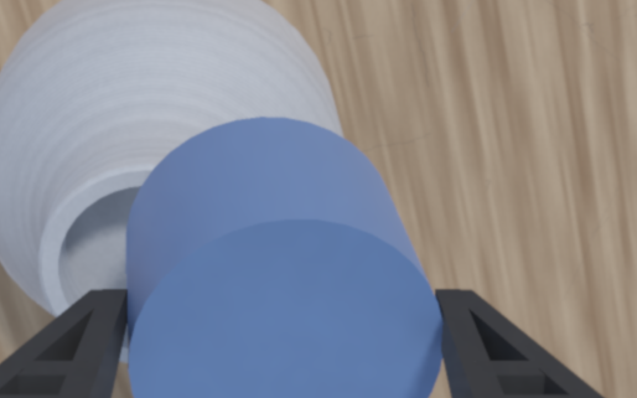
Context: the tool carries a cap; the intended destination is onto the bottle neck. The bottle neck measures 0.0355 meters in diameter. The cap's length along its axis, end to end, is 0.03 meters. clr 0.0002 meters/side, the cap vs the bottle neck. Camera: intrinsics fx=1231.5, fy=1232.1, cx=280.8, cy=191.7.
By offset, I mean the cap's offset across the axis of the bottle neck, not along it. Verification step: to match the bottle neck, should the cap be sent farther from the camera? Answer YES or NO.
YES

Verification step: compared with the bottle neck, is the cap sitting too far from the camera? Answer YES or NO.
NO

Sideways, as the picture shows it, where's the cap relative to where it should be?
Too far right

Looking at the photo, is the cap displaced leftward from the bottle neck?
No

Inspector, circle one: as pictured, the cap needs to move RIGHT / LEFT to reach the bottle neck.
Left

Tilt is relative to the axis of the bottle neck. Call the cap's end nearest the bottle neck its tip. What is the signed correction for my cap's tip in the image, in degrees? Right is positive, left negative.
5°

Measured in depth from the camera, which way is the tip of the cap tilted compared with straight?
Toward the camera

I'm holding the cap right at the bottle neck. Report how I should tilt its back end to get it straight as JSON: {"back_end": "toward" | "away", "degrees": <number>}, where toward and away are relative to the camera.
{"back_end": "toward", "degrees": 4}

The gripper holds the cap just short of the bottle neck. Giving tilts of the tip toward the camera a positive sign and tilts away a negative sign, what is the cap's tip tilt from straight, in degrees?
+4°
